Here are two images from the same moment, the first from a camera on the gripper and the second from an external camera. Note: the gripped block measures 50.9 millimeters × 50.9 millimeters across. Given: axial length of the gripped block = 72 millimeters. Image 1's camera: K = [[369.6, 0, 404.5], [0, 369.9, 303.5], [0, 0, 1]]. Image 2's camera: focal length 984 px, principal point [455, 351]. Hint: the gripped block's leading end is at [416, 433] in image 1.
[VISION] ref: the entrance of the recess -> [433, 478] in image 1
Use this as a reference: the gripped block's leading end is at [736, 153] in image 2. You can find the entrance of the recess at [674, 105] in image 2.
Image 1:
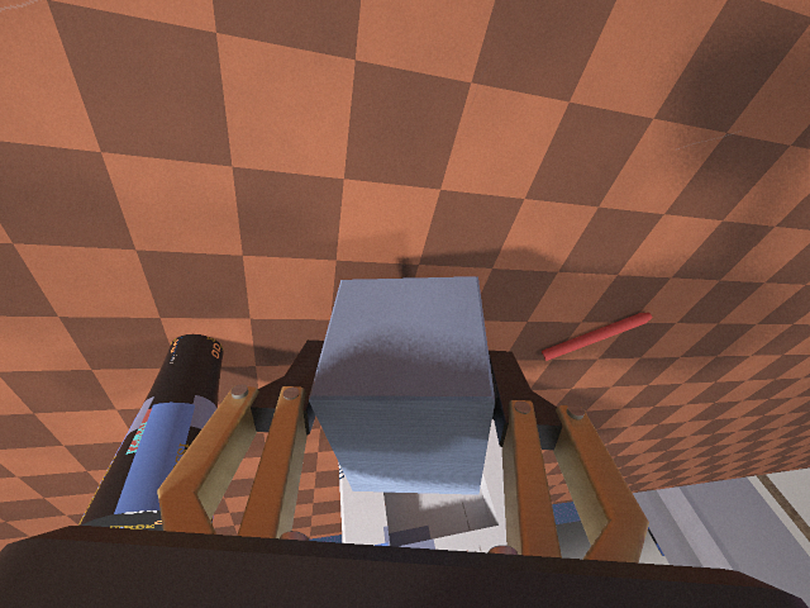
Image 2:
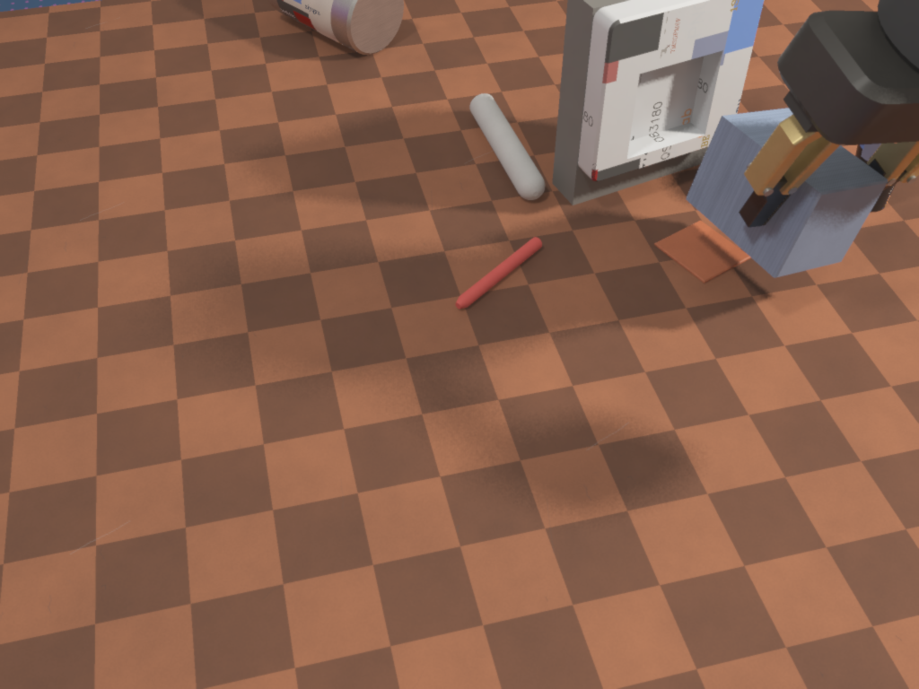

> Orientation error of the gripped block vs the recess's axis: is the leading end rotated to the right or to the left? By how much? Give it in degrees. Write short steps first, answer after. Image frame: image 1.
Leading end at [416, 433]
50 mm back along its center line: [409, 368]
If it were straight, that would be at [418, 370]
The difference has a component of 9.6 px to the left
At about 2.79 px/mm, that's 9.6 / 2.79 = 3.4 mm
Its tail end leans asin(3.4 / 50) = 4° that way, so its leading end points to the right
Final answer: Right, 4°

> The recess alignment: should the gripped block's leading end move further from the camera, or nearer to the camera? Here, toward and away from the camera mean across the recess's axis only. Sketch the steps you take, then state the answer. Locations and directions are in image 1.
Image 1: leading end at [416, 433], recess at [433, 478]
Image 2: leading end at [736, 153], recess at [674, 105]
Let g be the gap along the axis, d the offset away from image 1's camera, and s the offset to the right in image 1
s ≈ -9.5 mm
In image 1 it looks 17.1 mm out along the axis: 0.33 g + 0.94 d + 0.06 s = 17.1
In image 2 it looks 41.8 mm out along the axis: 0.76 g + 0.3 d - 0.58 s = 41.8
Solving: g = 46.8 mm, d = 2.4 mm
Final answer: Nearer

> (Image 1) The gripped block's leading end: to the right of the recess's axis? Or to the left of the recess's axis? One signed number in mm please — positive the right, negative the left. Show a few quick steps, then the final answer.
Leading end at [416, 433], recess at [433, 478]
Gap along the axis ≈ 46.9 mm
Pushed straight in, it lands at [415, 472]
Its miss has a component of 17.6 px to the left
Scale that way ≈ 1.86 px/mm
Offset = 17.6 / 1.86 = 9.5 mm
Final answer: -9.5

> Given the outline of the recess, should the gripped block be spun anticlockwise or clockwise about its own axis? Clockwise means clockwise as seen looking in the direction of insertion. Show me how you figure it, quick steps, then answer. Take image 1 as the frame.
Across its leading end, its midline runs from [363, 433] to [471, 434]
Matched to the recess, that would run from [363, 444] to [469, 423]
So it's rolled about 13° clockwise
Final answer: Anticlockwise

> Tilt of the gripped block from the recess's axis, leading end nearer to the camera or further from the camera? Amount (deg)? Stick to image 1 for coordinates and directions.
Nearer, 1°

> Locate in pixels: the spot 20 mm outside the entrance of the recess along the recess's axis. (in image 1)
[434, 464]

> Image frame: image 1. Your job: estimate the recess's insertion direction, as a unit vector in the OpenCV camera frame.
[0.01, 0.70, 0.71]

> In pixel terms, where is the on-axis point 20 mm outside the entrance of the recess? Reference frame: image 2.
[695, 123]

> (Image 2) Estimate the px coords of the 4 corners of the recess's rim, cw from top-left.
[639, 73], [723, 50], [705, 134], [626, 159]

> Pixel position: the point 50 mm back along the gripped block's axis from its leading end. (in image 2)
[801, 205]

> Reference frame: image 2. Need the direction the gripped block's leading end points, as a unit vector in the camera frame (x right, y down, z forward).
[-0.50, -0.65, 0.58]

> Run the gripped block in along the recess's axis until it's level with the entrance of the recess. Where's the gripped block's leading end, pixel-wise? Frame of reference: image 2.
[685, 109]
